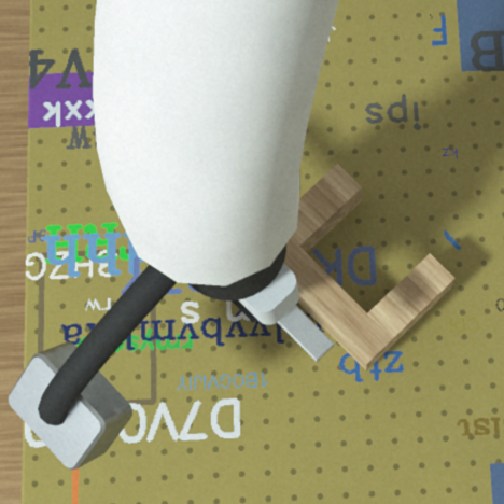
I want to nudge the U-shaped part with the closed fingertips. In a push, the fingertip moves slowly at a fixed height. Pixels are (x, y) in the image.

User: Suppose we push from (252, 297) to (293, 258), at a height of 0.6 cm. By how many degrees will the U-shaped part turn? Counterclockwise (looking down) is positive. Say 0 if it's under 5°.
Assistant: -17
